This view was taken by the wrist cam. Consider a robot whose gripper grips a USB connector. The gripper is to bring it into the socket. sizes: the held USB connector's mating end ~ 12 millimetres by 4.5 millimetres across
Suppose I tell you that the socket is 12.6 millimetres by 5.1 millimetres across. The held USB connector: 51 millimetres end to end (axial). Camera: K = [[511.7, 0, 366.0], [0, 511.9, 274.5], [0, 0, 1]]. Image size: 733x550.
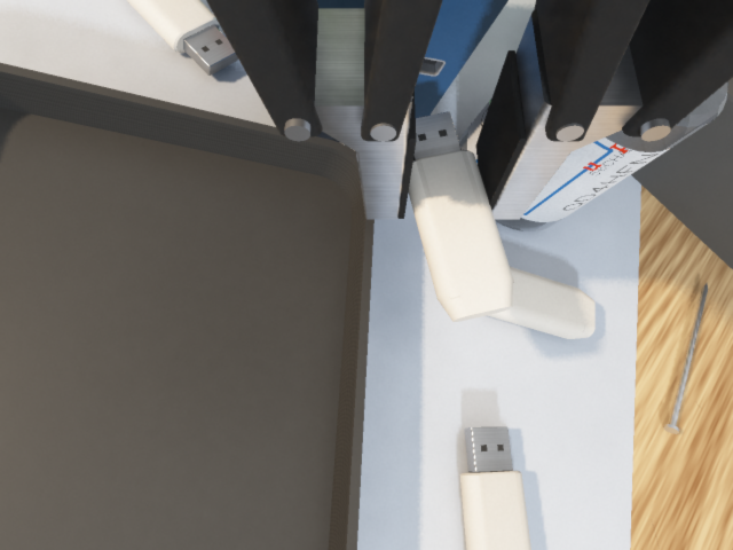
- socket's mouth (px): (418, 64)
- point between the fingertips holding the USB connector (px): (440, 181)
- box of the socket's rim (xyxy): [393, 53, 444, 75]
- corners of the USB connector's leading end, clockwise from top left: (403, 119), (449, 110), (447, 120), (401, 129)
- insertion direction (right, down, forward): [-0.06, -0.94, 0.32]
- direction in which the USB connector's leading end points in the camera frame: [-0.22, -0.94, 0.25]
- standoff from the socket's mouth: 0.0181 m
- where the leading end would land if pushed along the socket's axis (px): (418, 62)
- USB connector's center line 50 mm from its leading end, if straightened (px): (447, 311)
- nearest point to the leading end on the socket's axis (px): (425, 122)
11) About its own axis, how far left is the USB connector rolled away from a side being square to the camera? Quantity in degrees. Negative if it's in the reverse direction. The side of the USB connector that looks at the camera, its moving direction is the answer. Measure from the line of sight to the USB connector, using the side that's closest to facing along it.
-16
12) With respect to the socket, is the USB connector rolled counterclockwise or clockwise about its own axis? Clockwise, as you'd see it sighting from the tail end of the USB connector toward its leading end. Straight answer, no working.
counterclockwise
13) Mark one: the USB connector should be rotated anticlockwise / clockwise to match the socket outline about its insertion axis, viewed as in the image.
clockwise
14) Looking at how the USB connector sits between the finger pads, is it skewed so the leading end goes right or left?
left
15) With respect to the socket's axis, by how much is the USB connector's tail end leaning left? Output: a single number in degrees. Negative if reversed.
-9
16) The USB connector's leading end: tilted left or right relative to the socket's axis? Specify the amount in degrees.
left, 9°
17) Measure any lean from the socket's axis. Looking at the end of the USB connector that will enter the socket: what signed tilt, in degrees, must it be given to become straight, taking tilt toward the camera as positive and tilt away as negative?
-5°
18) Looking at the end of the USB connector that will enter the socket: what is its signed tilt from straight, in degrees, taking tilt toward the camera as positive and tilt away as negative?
5°
